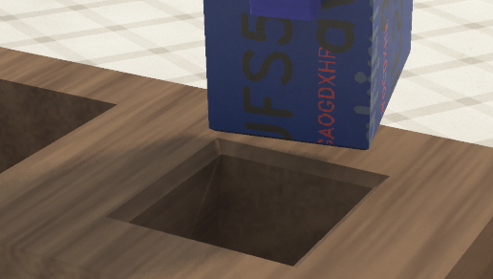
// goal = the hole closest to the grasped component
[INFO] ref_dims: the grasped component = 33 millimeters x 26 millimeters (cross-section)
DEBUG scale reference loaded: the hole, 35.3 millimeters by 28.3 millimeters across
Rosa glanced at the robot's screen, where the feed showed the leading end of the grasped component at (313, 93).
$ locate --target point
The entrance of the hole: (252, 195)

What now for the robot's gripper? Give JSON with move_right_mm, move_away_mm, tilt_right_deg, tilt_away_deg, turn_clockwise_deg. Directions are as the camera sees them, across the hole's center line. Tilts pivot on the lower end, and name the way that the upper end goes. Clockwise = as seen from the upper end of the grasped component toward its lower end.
{"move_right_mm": -8.6, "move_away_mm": -16.0, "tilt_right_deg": 4, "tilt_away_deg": 10, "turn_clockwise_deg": 9}
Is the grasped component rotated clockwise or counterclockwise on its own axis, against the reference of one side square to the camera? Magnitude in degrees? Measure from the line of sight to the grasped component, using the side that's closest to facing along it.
Clockwise, 14.2 degrees
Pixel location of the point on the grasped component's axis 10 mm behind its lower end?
(313, 40)
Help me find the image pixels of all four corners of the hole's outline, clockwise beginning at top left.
(122, 215), (222, 143), (374, 177), (289, 258)
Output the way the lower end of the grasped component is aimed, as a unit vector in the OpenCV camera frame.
[0.09, 0.83, 0.55]
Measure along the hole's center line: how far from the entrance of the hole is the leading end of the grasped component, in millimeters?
12.4 mm
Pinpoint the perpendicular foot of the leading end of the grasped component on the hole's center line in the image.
(257, 124)
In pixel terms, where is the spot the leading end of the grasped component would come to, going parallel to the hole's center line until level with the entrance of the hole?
(307, 161)
